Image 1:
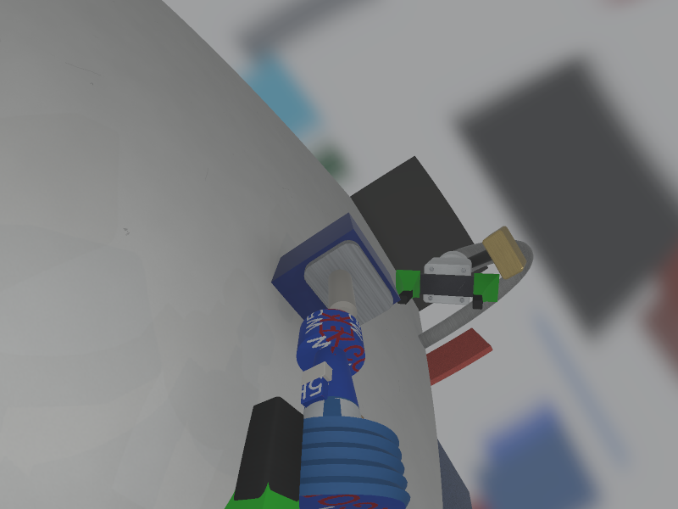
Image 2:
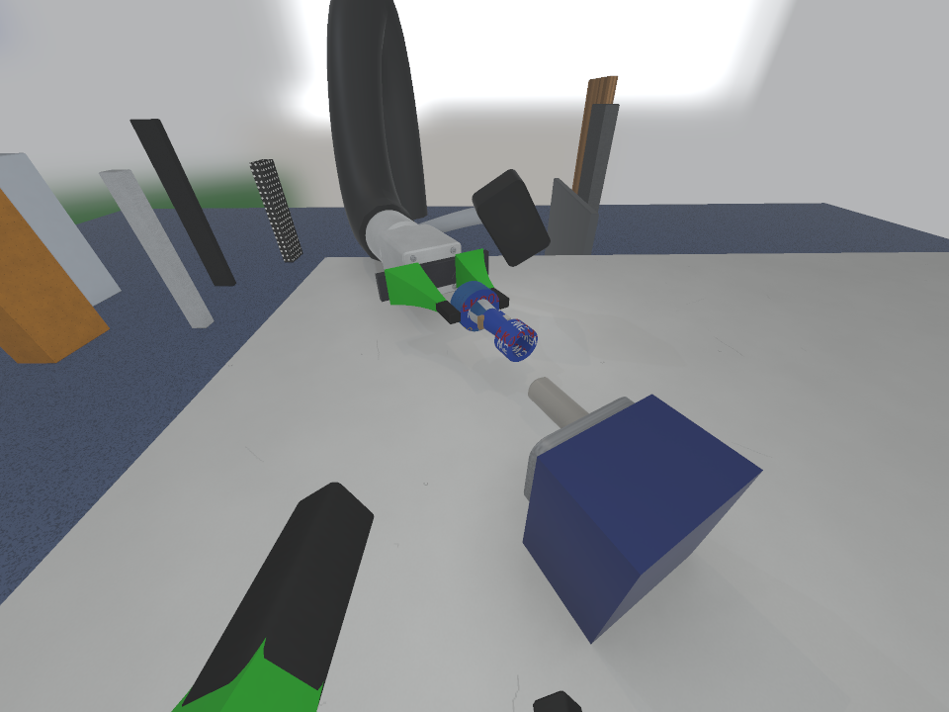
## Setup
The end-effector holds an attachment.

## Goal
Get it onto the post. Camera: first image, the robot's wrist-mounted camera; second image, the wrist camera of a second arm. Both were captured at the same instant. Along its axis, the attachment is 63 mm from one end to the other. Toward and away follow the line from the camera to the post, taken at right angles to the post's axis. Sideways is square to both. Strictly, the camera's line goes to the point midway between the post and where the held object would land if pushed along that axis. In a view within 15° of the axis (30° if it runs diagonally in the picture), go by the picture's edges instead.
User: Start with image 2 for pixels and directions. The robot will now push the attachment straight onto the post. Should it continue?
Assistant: No. Move the attachment 11.2 mm down in the image and 7.1 mm towards the camera. Then slide it straight on.
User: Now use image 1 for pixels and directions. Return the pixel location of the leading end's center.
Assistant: (330, 334)
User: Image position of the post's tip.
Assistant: (342, 315)
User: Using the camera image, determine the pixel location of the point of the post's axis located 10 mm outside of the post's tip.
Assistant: (343, 328)
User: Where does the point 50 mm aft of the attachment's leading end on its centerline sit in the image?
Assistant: (332, 464)
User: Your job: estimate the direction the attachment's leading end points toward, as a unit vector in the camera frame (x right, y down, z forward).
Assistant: [-0.03, -0.38, 0.92]
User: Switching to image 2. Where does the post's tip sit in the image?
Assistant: (536, 385)
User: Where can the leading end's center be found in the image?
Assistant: (522, 346)
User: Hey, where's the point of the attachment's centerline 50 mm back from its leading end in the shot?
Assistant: (477, 308)
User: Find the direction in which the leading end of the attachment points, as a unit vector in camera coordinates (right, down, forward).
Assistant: [0.50, 0.52, -0.69]
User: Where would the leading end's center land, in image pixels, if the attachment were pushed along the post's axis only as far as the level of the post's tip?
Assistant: (556, 374)
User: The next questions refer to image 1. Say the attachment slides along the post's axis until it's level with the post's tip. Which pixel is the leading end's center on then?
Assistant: (329, 293)
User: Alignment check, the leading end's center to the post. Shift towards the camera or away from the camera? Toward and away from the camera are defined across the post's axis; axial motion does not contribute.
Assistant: away
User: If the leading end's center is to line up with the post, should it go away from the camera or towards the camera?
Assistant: away
